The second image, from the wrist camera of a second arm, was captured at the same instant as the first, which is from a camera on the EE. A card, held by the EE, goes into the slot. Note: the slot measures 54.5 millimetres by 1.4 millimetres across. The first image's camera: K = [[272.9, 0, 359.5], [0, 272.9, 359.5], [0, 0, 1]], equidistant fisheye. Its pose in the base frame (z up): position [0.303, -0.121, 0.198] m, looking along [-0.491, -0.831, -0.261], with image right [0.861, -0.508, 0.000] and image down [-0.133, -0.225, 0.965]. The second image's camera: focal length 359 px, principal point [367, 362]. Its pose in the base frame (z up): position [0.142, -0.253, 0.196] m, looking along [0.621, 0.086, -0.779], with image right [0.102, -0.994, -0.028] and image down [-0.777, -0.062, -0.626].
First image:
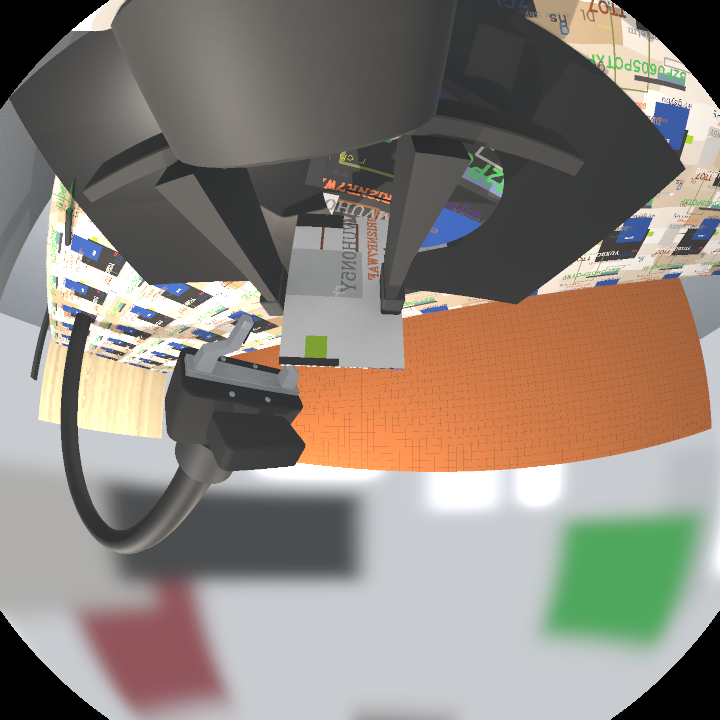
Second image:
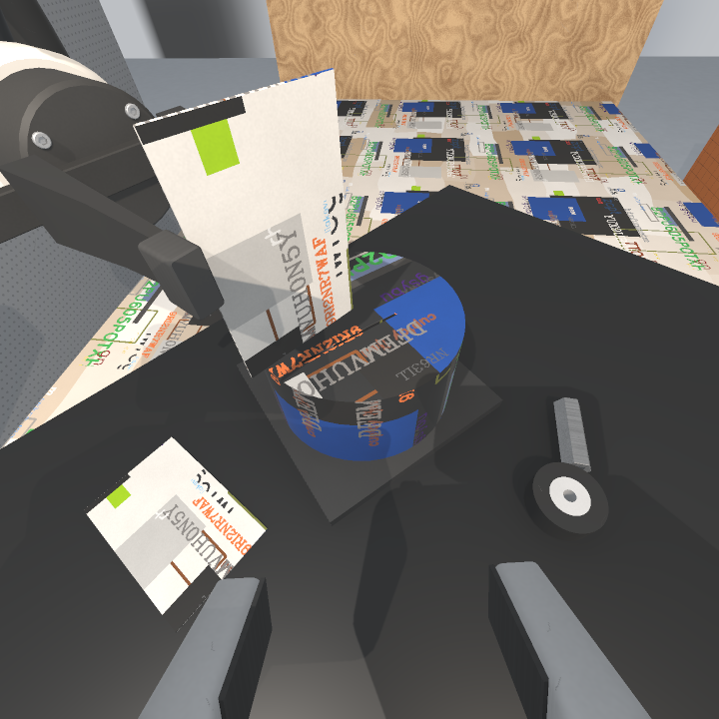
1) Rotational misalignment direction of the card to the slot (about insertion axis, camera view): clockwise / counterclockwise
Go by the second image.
counterclockwise
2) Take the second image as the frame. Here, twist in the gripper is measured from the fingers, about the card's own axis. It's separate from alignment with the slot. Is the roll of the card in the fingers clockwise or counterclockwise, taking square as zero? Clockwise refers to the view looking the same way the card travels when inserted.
Clockwise
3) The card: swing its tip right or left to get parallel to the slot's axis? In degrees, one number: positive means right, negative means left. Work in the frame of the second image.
0
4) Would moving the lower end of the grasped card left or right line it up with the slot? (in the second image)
Right
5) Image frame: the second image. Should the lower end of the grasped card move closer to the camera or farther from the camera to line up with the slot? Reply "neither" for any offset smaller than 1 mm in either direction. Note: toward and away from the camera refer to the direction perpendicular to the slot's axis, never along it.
Farther
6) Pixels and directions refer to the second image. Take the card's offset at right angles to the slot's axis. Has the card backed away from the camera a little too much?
No
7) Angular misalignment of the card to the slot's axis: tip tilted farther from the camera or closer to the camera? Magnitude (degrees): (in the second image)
0 degrees
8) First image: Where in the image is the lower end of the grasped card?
[346, 216]
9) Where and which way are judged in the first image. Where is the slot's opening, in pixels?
[388, 201]
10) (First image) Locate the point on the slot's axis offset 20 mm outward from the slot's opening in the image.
[391, 223]
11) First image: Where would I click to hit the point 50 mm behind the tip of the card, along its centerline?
[344, 291]
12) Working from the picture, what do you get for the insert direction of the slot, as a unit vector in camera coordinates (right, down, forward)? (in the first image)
[0.00, -0.97, 0.26]
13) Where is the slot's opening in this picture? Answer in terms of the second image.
[351, 336]
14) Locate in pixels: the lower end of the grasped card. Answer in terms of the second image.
[305, 340]
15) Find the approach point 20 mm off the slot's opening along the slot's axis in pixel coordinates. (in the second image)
[348, 306]
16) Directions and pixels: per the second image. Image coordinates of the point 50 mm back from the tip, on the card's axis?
[280, 232]
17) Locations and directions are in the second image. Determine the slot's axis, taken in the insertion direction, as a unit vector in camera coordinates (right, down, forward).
[0.03, 0.63, 0.78]
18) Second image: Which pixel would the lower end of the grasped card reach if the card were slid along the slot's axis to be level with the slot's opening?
[312, 366]
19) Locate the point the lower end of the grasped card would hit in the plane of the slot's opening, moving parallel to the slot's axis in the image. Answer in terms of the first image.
[347, 196]
